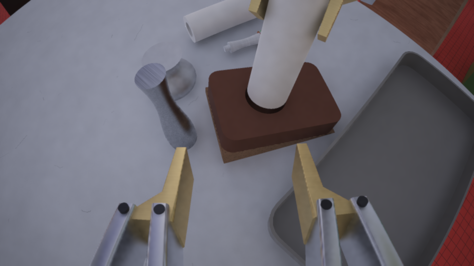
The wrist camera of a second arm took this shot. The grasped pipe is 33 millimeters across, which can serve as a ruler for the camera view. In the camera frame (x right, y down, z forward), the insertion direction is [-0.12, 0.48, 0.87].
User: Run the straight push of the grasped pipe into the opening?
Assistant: Yes. It's lined up and straight, so guide it straight in.

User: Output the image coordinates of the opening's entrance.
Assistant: (266, 96)

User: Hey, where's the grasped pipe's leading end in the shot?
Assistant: (267, 91)

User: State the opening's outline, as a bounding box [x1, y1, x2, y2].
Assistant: [245, 79, 286, 113]

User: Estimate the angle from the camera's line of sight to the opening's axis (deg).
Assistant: 39 degrees

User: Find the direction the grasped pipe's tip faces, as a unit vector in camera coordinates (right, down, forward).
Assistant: [-0.12, 0.48, 0.87]

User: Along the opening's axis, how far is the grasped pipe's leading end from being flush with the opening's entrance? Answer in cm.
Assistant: 0.6 cm

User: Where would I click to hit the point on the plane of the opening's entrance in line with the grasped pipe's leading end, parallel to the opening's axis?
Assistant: (266, 96)
